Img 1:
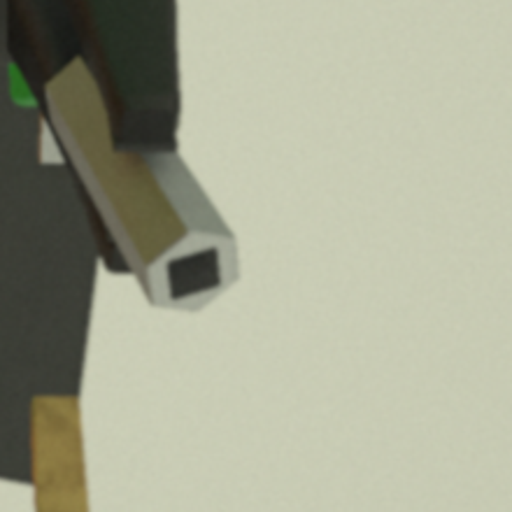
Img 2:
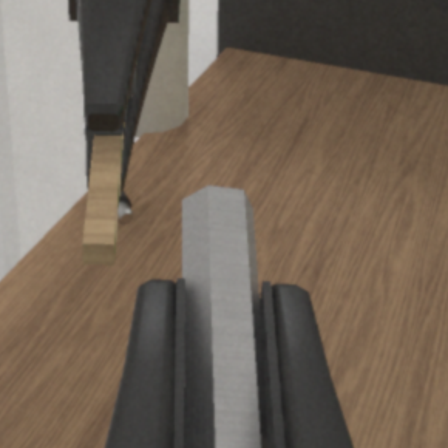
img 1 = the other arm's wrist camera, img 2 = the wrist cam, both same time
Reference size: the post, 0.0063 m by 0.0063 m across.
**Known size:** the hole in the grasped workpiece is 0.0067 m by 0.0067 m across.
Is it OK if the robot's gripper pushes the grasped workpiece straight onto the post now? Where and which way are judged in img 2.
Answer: Not yet. Tilt the grasped workpiece's tail end 14° toward the viewer, pivoting on its leading end. Turn it 11° anticlockwise, as seen from its tail end. Move the grasped workpiece 22.8 mm to the left and 16.5 mm away from the viewer. Then push it straight on.

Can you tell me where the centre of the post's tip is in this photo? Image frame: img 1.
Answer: (55, 414)

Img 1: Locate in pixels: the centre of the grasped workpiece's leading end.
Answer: (193, 273)

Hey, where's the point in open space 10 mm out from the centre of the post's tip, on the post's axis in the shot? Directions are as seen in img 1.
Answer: (52, 363)

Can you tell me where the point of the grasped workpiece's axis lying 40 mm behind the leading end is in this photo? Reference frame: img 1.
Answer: (96, 112)

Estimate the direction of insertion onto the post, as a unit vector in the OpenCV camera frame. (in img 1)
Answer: [-0.02, 0.56, -0.83]

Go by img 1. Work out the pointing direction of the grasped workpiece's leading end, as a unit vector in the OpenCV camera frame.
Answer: [0.22, 0.54, -0.81]

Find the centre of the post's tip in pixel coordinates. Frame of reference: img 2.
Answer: (98, 254)

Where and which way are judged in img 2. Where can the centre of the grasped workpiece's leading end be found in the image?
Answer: (217, 203)

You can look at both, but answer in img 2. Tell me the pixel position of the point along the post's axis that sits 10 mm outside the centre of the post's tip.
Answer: (94, 296)

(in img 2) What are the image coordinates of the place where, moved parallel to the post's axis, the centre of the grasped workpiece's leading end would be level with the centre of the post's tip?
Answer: (217, 196)

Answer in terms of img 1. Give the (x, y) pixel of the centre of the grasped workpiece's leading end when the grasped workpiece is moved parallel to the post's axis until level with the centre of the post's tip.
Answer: (195, 281)
